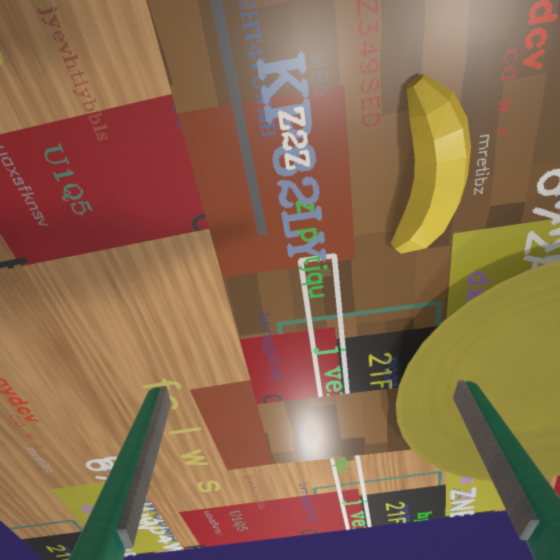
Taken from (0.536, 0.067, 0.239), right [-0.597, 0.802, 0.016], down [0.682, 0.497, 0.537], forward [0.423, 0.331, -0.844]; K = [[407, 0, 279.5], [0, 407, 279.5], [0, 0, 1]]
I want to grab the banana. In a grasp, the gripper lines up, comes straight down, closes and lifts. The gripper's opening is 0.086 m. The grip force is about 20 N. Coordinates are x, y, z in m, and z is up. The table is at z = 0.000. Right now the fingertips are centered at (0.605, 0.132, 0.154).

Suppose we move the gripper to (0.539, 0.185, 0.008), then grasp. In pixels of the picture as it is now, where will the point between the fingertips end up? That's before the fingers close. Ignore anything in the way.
(434, 170)

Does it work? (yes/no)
yes

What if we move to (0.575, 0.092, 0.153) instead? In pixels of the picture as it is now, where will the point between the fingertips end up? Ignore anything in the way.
(259, 252)

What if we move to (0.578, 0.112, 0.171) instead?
(326, 347)

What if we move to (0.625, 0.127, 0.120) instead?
(263, 349)
